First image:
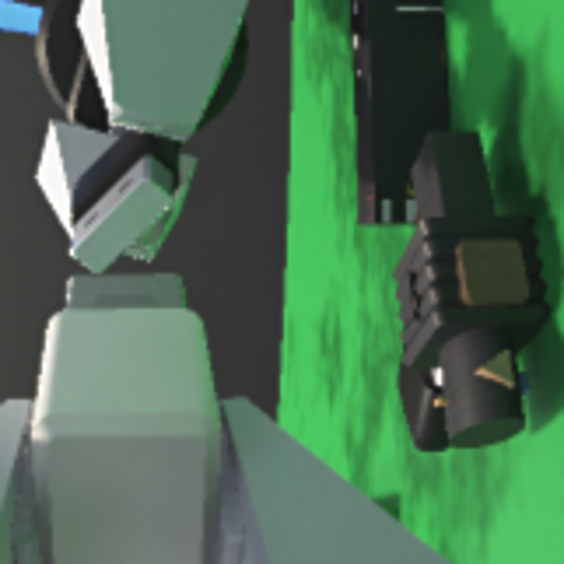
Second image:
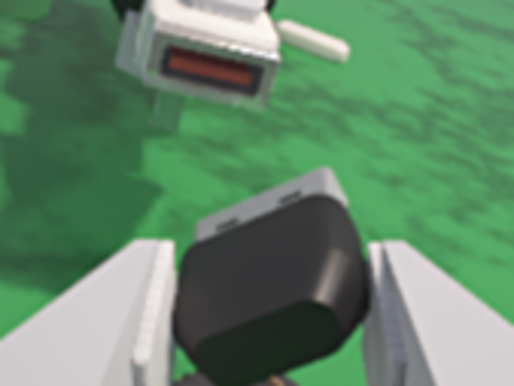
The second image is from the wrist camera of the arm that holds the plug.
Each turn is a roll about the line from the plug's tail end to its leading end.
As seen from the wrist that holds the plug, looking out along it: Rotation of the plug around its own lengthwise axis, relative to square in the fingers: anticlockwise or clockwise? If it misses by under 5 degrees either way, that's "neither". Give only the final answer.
anticlockwise
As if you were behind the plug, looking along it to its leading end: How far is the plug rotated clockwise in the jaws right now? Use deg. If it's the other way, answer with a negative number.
-27
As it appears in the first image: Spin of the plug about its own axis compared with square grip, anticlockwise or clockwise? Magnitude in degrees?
27 degrees clockwise
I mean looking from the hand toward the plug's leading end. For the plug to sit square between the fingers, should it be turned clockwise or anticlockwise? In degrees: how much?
27 degrees clockwise
